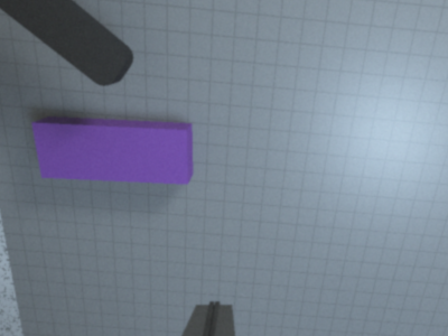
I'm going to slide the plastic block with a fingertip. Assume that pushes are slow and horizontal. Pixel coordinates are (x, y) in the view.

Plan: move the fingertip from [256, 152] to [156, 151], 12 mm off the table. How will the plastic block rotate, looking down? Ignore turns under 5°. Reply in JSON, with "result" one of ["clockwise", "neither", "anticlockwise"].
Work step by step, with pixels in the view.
In the view, it goes mostly left.
The center of mass is at [117, 150].
The push's line passes through the center of mass.
Pushing left, through the center of mass, slides it with almost no turn.
Answer: {"result": "neither"}
